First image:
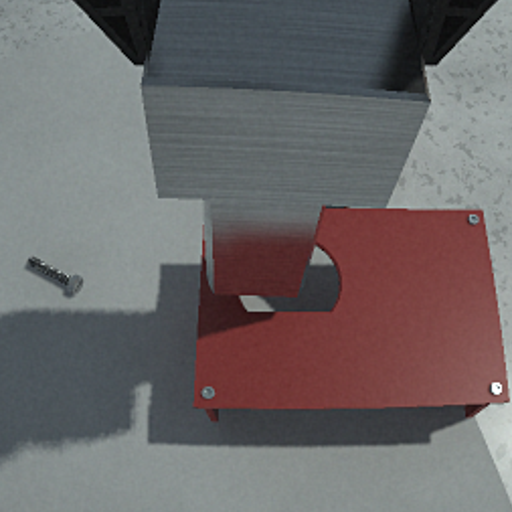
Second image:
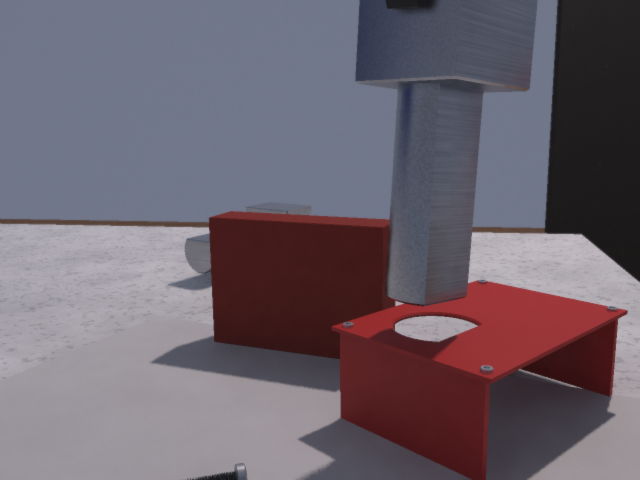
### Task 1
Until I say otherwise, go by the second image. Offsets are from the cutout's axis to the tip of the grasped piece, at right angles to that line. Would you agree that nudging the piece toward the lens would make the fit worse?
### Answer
Yes
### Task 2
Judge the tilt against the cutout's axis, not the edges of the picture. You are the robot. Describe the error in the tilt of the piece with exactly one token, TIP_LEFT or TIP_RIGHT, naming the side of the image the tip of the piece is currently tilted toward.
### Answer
TIP_LEFT
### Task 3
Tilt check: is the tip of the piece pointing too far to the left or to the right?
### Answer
left
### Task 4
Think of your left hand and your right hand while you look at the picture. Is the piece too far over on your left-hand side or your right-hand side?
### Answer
It's too far over on the left-hand side.
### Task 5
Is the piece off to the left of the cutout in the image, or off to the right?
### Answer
It's off to the left.
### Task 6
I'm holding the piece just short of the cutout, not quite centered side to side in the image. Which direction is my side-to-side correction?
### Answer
Rightward.
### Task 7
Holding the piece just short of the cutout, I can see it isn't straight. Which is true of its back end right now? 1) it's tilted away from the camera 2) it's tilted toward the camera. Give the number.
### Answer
1
